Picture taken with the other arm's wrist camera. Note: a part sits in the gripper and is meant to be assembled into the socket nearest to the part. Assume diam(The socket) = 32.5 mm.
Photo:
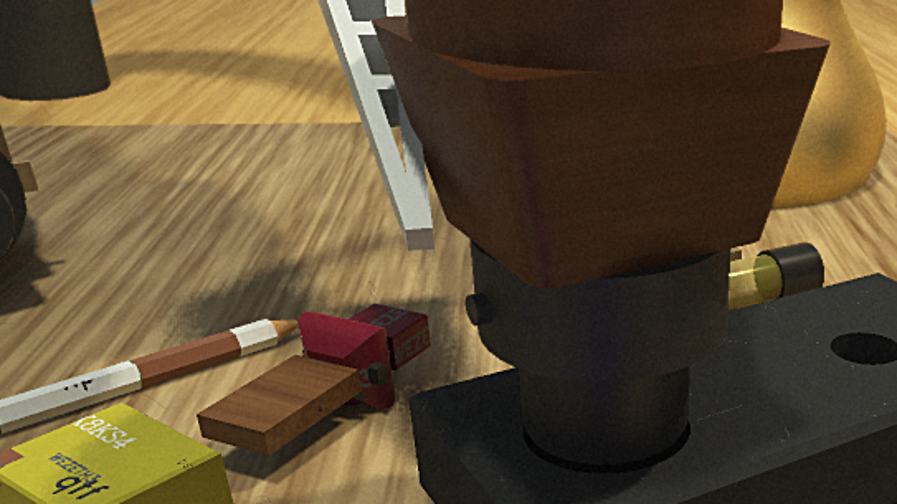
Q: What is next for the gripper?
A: It's lined up and straight, so push it straight in.
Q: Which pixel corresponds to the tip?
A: [606, 421]
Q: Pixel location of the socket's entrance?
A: [607, 427]
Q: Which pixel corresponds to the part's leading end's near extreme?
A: [607, 464]
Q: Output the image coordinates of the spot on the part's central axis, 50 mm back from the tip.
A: [600, 167]
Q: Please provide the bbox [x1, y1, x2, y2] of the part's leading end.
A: [527, 384, 683, 464]
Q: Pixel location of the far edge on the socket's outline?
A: [606, 387]
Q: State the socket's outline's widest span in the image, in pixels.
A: 167 px
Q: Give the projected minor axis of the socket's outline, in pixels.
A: 86 px
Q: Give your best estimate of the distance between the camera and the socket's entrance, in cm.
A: 20.1 cm
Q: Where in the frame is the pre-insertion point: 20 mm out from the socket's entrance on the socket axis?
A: [605, 334]
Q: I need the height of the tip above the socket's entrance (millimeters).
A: 1 mm
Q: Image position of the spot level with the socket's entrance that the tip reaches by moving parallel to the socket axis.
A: [606, 427]
